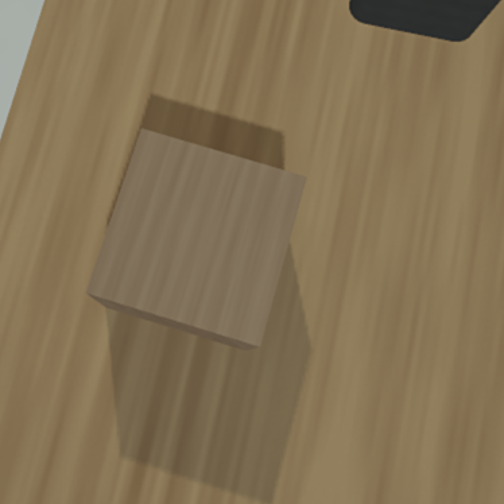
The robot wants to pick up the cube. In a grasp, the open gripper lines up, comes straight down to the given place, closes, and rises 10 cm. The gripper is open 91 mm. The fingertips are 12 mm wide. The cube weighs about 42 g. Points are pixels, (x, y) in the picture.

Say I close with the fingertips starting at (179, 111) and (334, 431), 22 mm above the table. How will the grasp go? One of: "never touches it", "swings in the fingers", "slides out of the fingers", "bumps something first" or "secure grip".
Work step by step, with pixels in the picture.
Way in: clear.
The fingers overlap it by 19 mm from their tips.
They meet a corner or a slope.
That's too steep for friction to hold.
Answer: slides out of the fingers
